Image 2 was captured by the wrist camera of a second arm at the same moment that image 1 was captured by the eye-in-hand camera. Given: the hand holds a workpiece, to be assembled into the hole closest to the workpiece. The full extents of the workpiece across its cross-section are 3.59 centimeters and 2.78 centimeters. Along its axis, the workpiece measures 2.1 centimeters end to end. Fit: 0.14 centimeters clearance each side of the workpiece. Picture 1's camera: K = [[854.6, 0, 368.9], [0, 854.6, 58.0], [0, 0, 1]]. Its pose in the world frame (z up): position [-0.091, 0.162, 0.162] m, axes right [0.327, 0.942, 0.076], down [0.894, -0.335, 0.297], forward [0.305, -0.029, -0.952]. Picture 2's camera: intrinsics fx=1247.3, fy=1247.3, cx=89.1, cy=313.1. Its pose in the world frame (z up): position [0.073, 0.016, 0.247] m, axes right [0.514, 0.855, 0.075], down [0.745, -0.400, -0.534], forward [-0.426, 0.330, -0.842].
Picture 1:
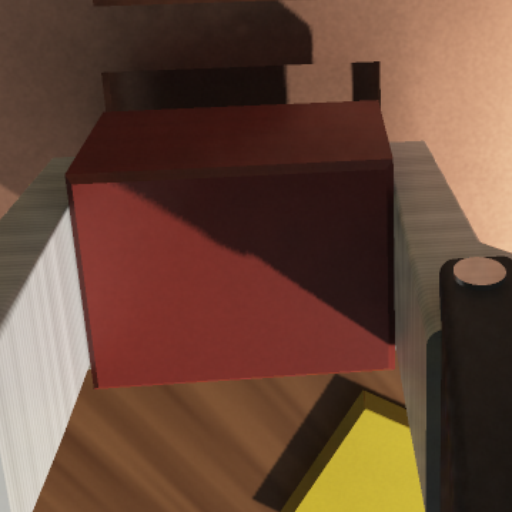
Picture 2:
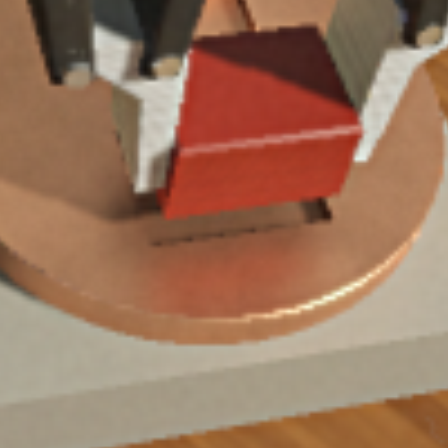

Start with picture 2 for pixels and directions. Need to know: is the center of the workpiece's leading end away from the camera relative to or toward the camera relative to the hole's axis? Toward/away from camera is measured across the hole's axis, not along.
toward

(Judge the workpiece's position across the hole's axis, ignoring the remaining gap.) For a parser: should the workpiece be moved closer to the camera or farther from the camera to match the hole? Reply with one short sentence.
It should be moved farther from the camera.

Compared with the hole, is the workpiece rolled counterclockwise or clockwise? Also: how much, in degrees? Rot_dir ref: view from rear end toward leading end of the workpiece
0°
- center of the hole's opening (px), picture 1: (248, 167)
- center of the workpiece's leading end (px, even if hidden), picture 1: (248, 198)
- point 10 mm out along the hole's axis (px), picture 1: (244, 198)
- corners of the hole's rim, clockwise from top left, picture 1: (101, 72), (380, 61), (382, 253), (124, 267)
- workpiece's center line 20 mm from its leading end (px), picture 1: (239, 277)
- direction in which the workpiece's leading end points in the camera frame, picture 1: [-0.08, -0.30, 0.95]
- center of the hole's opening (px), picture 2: (222, 174)
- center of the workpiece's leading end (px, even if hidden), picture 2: (232, 154)
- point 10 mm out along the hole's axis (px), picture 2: (230, 142)
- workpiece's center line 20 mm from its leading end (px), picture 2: (250, 86)
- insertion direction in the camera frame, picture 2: [-0.08, 0.53, 0.84]
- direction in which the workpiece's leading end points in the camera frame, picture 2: [-0.08, 0.53, 0.84]
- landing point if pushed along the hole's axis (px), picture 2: (226, 178)
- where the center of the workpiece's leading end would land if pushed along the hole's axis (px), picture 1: (251, 175)
